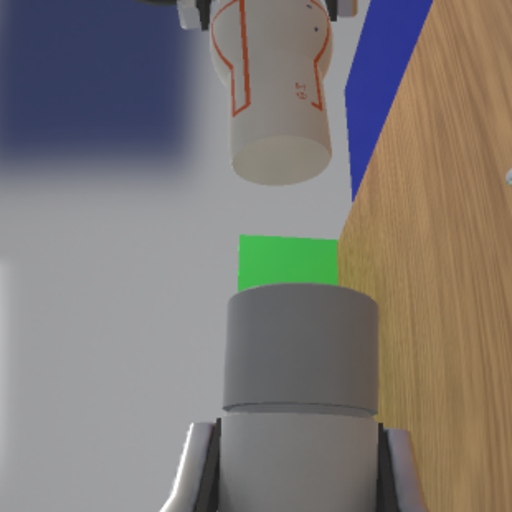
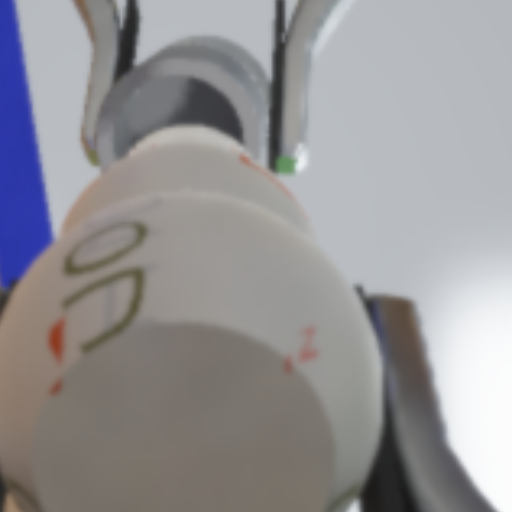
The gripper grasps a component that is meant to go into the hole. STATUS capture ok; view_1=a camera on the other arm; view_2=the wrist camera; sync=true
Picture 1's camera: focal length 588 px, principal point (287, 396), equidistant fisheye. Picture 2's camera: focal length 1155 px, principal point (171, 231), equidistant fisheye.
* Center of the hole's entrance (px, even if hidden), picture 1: (303, 305)
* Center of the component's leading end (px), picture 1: (281, 162)
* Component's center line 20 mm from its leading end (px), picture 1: (273, 73)
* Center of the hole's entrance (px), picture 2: (177, 141)
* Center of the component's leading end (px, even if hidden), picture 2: (188, 201)
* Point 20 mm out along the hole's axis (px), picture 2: (157, 169)
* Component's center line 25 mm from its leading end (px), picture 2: (187, 266)
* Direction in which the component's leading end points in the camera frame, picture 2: [0.02, -0.26, 0.97]
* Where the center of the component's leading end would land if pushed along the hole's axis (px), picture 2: (209, 159)
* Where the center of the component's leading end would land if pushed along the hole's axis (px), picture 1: (275, 308)
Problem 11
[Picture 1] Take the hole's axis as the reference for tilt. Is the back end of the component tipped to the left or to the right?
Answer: left
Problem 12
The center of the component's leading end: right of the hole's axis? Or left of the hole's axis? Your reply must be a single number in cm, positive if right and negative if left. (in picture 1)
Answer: -0.42
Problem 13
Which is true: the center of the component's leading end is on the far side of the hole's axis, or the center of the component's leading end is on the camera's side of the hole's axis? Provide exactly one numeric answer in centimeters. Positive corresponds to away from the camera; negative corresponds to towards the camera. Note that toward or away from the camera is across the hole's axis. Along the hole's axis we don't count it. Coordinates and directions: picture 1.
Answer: 0.24
